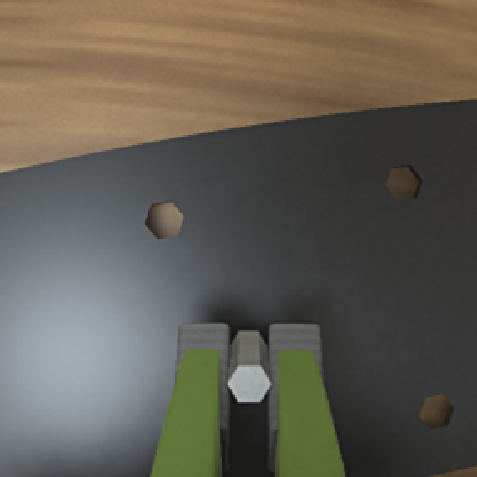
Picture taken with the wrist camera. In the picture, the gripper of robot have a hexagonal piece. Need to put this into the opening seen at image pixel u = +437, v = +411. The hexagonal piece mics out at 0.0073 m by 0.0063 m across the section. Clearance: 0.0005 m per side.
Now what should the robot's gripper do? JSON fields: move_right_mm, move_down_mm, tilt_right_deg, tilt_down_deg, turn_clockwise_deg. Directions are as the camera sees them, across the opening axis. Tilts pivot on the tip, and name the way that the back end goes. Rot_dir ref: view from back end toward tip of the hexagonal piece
{"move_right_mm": 42.7, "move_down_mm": 15.6, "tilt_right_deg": 3, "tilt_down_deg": -9, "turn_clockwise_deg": -10}
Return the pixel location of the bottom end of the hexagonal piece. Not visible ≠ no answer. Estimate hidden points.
[248, 346]
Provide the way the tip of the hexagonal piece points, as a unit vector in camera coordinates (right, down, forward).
[0.01, -0.29, 0.96]
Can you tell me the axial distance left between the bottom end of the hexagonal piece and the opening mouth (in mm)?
8.2 mm
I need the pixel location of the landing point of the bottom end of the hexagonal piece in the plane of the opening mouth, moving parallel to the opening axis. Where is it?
[245, 341]
